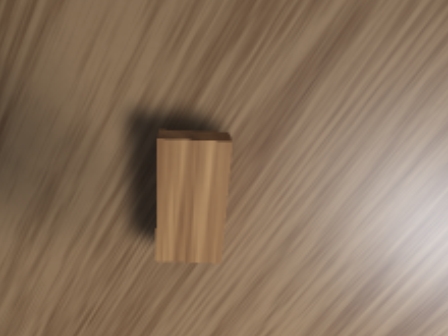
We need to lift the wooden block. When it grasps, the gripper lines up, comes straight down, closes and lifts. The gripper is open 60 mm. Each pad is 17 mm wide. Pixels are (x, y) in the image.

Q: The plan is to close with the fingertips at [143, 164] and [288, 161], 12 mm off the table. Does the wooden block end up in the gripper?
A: Yes
